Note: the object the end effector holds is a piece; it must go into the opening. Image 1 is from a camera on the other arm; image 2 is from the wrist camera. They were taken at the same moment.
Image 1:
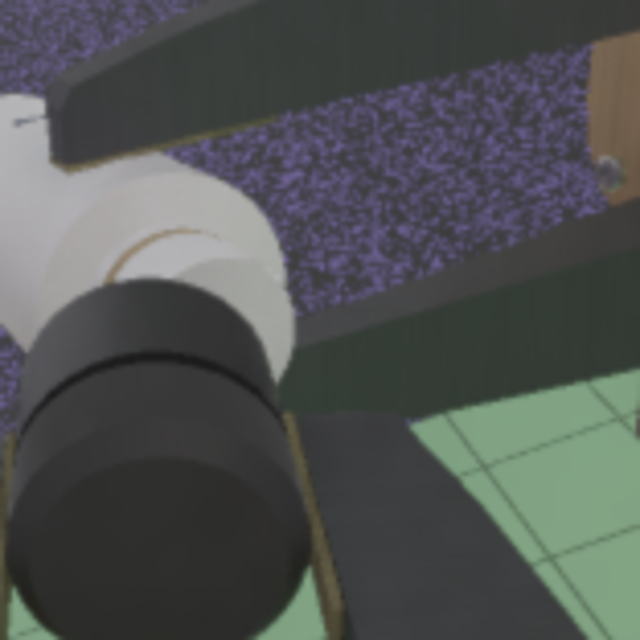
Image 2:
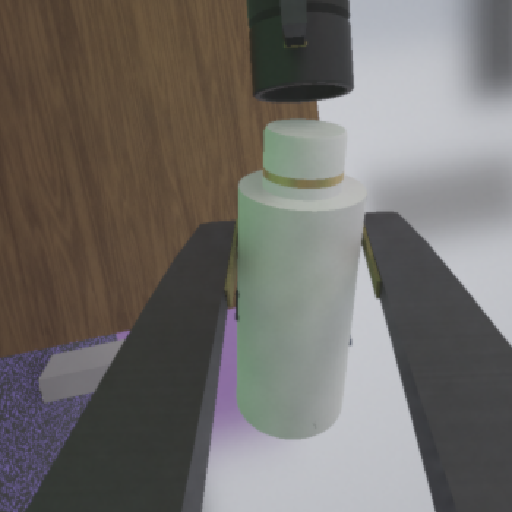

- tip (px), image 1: [216, 342]
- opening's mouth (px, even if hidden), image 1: [146, 390]
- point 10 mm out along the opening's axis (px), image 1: [142, 335]
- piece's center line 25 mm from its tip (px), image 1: [117, 270]
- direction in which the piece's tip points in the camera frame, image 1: [0.32, 0.32, -0.89]
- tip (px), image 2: [306, 127]
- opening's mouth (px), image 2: [303, 94]
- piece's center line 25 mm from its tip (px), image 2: [298, 245]
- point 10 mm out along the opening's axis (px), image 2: [306, 143]
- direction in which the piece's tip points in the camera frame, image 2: [0.04, -0.93, -0.36]
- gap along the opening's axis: 7.6 mm
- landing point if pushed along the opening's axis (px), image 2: [303, 87]
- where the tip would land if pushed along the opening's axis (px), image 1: [224, 384]
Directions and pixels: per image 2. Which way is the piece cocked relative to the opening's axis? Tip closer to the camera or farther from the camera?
closer
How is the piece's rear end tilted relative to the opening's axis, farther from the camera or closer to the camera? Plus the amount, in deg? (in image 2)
20 deg farther
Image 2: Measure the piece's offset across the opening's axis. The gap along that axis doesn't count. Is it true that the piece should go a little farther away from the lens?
Yes
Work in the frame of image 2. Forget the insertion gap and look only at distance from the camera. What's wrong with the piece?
Too close to the camera.
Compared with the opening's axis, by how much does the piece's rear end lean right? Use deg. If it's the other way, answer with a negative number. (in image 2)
-7
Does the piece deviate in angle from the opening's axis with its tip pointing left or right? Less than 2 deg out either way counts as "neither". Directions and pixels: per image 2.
right
